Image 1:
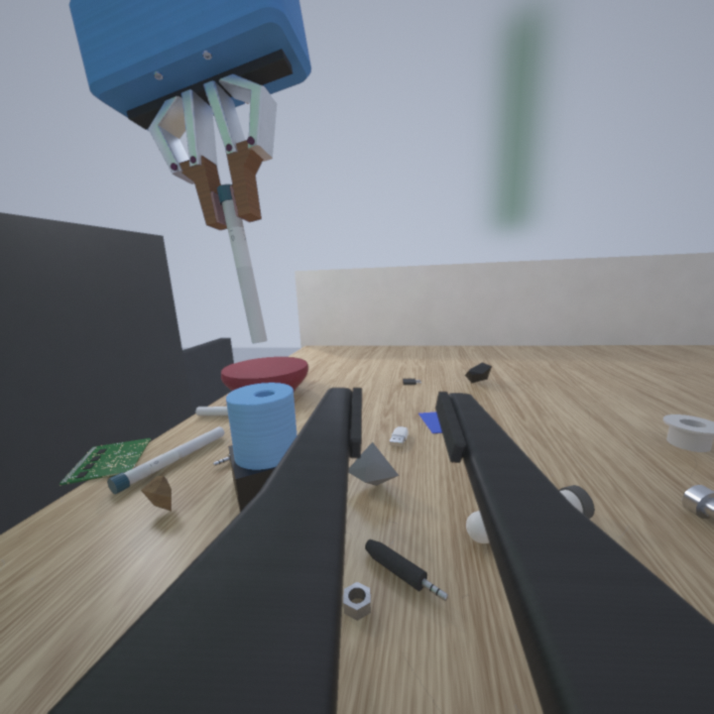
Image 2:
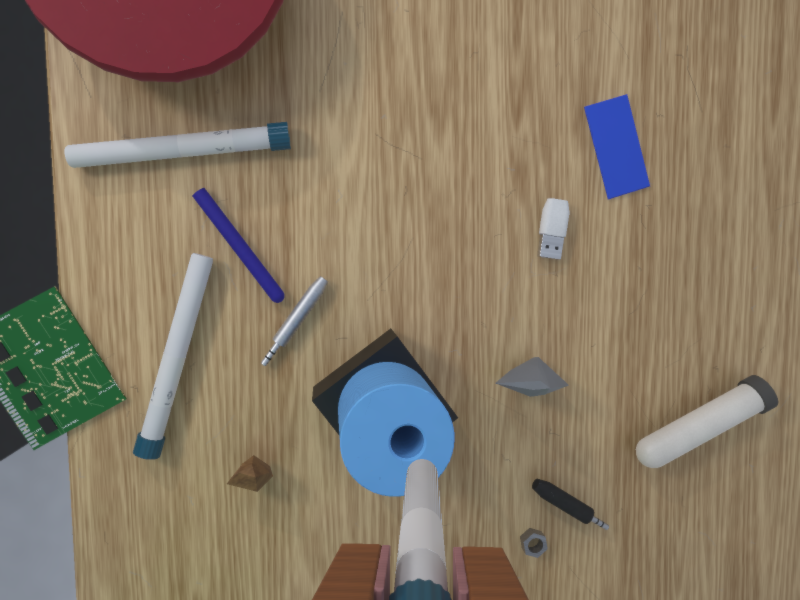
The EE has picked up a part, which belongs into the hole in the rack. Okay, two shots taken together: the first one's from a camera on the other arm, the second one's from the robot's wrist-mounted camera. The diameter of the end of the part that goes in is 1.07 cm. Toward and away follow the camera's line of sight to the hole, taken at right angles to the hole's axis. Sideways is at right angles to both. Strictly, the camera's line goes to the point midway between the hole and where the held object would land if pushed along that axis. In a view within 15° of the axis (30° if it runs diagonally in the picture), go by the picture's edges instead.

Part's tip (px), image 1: (259,342)
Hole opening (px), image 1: (264,393)
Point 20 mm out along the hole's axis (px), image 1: (261,366)
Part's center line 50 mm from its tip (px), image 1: (244,270)
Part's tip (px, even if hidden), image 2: (422,473)
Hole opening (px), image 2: (407,442)
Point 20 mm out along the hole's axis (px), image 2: (414,460)
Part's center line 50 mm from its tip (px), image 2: (421,526)
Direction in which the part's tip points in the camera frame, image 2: [0.04, 0.03, 1.00]
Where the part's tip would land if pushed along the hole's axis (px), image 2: (407,439)
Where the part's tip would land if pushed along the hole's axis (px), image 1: (265,392)

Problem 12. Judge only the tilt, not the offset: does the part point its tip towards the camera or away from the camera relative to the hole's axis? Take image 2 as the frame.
Away

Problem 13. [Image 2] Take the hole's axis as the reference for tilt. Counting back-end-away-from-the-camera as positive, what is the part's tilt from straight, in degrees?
-9 degrees

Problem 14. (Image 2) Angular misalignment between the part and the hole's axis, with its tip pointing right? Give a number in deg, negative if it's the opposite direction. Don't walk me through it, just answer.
6

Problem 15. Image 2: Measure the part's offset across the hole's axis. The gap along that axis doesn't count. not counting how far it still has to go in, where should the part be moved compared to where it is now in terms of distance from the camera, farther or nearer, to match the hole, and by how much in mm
farther, 1.1 mm

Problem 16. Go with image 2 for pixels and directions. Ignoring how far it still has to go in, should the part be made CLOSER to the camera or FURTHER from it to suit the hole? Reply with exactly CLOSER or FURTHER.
FURTHER
